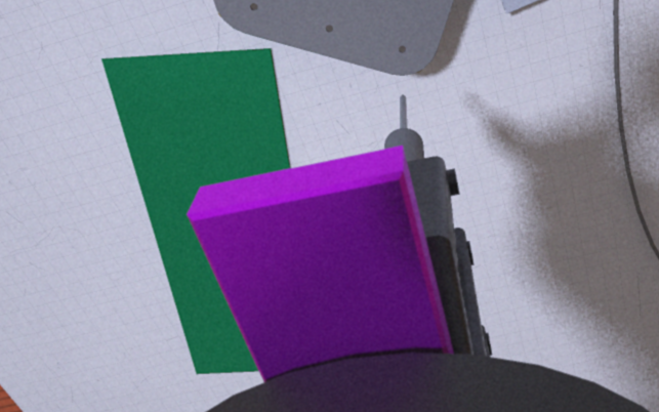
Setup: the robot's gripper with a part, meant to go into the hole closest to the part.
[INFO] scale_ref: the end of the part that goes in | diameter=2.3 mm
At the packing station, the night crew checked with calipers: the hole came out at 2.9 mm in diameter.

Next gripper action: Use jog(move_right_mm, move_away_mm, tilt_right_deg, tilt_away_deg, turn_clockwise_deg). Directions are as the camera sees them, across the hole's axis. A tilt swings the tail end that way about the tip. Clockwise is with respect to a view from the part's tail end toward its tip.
jog(0.2, -0.1, 0, 0, 0)
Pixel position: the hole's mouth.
[402, 49]
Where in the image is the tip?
[402, 94]
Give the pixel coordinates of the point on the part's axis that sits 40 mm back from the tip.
[404, 148]
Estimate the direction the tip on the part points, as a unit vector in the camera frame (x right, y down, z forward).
[0.00, -0.54, 0.84]
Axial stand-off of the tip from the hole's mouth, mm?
46 mm
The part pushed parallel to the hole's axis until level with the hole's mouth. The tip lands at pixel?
[401, 49]
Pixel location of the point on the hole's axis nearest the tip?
[403, 94]
